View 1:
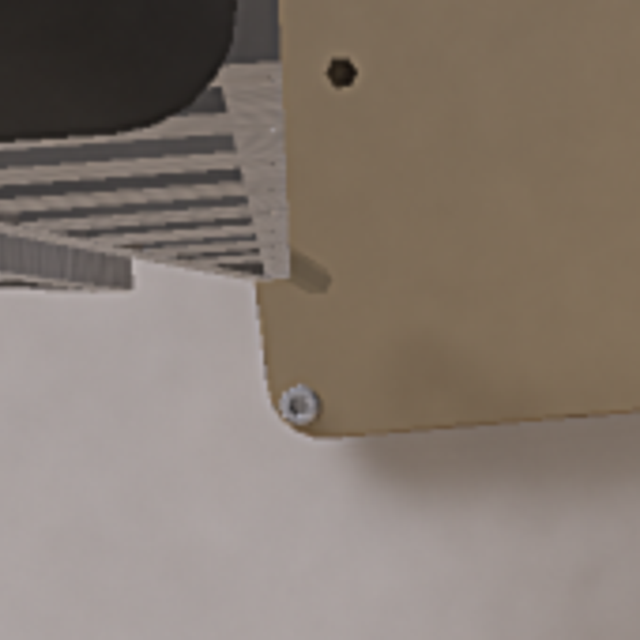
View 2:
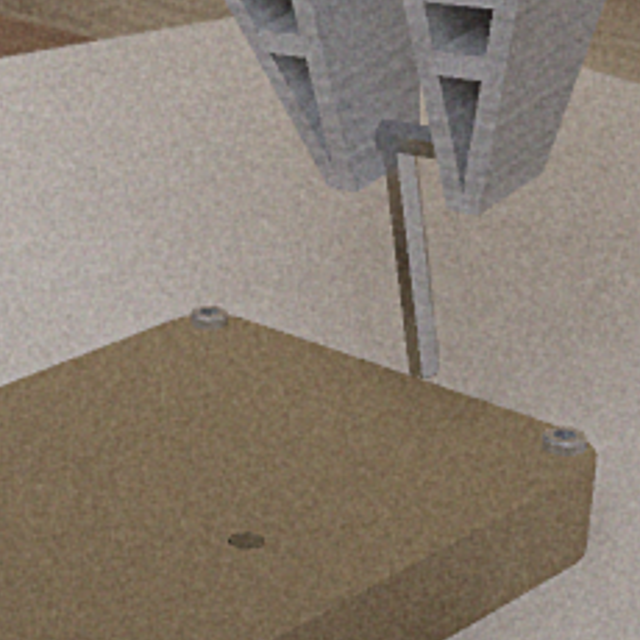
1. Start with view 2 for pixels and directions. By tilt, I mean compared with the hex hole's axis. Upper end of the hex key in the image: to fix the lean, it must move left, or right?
right
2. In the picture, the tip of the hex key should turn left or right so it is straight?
left
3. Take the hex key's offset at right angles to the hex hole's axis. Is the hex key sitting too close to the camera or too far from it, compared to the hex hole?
Too far
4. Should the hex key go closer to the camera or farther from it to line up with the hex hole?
Closer
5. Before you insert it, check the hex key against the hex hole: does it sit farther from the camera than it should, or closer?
Farther
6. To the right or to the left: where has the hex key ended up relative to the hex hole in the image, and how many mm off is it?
To the right, 20.7 mm
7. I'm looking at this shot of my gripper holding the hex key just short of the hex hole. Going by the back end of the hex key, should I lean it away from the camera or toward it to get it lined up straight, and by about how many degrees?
Away from the camera, 6°
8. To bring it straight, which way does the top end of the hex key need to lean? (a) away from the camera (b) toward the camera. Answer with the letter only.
a
